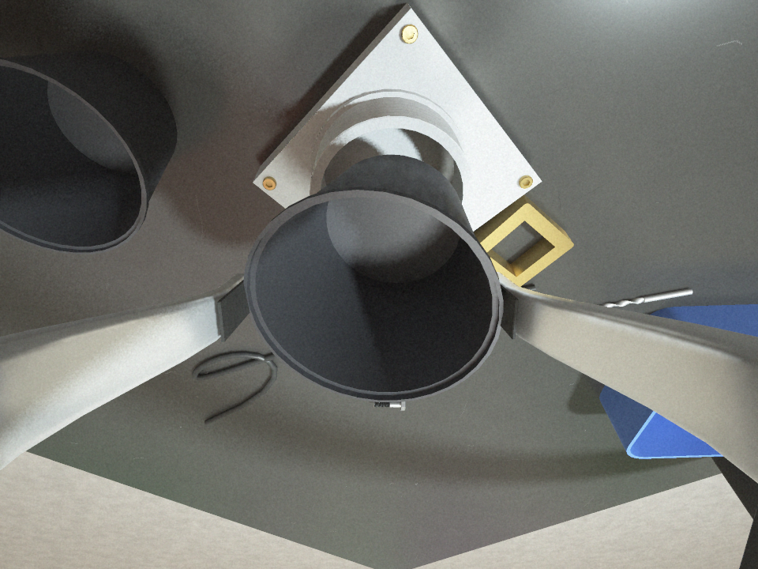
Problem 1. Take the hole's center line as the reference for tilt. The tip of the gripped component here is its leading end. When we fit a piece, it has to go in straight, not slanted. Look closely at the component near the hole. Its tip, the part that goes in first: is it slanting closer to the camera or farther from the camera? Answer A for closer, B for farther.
B
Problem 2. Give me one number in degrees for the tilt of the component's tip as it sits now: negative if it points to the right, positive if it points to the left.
-9°
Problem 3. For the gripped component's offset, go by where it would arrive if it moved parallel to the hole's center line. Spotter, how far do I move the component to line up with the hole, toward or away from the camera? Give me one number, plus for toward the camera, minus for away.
+4.3 mm
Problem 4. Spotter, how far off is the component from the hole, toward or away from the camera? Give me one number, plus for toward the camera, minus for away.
-4.3 mm
